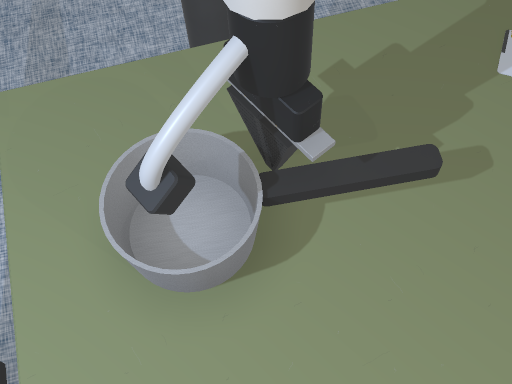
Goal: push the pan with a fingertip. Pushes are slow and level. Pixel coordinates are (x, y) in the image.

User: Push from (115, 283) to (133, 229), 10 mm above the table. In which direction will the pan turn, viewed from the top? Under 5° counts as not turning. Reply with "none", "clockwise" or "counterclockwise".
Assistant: clockwise
